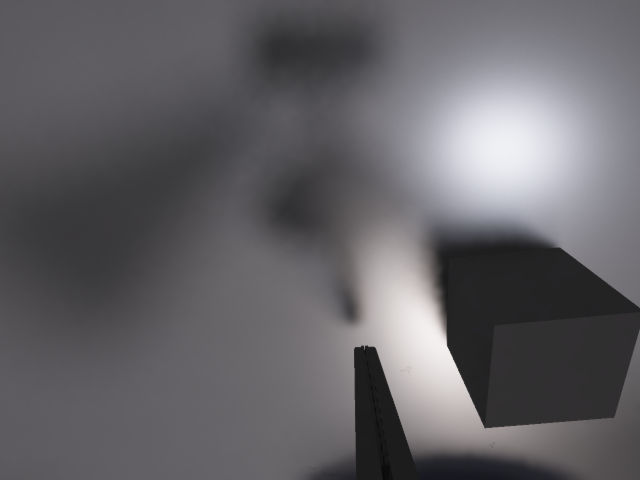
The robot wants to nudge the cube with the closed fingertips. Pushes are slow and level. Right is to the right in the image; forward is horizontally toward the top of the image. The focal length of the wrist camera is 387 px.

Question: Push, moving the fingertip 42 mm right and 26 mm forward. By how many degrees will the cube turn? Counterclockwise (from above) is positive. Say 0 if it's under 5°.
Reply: -43

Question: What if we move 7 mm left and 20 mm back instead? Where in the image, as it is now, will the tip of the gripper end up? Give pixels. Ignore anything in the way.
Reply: [337, 406]

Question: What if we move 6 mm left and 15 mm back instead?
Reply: [343, 393]
